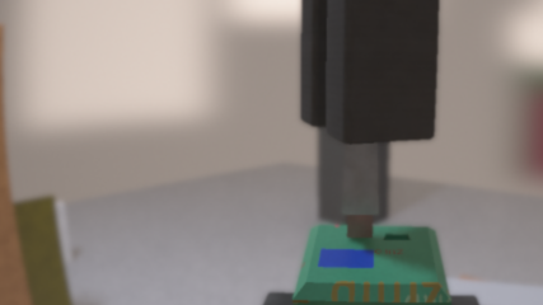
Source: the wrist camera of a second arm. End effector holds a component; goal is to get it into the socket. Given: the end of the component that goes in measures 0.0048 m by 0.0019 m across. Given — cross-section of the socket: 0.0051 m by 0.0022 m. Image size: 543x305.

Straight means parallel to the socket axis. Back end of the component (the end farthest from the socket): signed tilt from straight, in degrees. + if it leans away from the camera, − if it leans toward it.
8°
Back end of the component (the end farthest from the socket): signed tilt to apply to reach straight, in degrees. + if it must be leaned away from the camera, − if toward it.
-8°
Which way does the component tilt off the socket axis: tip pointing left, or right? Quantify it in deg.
0°
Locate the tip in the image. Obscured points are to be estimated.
[359, 235]
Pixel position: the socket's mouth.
[396, 236]
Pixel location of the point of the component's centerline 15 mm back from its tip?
[361, 157]
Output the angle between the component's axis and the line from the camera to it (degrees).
68°
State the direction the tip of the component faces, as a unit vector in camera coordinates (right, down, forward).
[-0.02, 0.96, 0.27]
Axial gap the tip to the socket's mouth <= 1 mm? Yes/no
yes
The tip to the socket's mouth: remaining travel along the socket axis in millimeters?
0.3 mm
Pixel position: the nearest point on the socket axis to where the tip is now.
[396, 235]
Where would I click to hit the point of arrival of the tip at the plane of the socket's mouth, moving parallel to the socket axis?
[359, 237]
